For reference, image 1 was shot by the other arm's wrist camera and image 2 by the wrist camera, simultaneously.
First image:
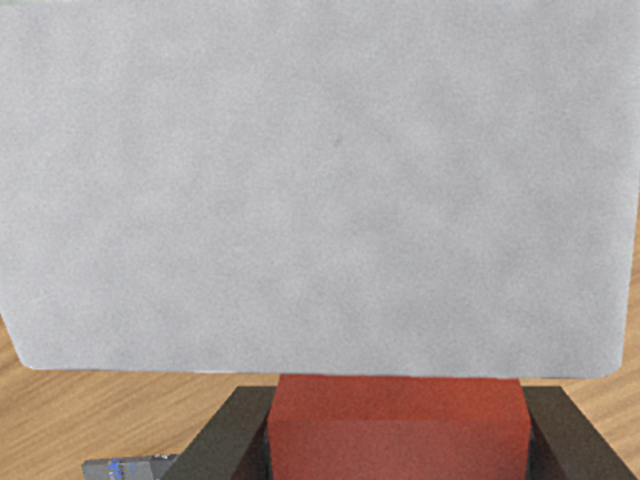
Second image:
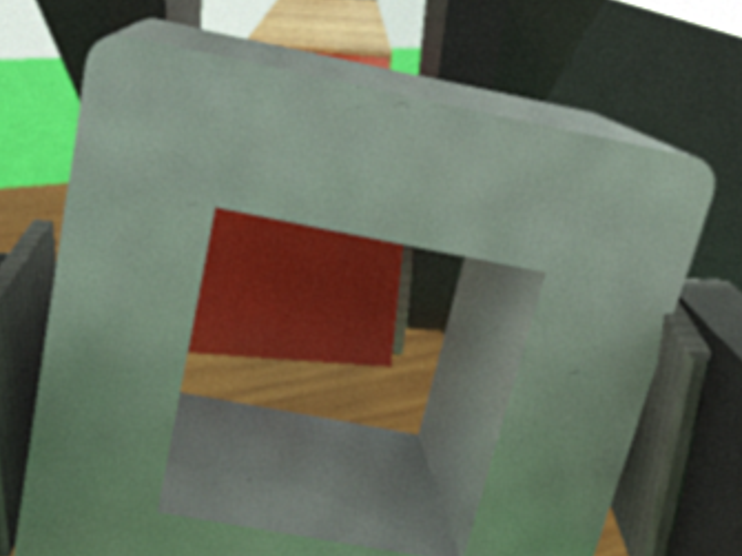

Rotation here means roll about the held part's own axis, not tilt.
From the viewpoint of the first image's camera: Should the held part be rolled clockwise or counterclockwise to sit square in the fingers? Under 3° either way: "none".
counterclockwise
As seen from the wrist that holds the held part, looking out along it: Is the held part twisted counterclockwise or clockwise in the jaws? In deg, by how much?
clockwise, 10°
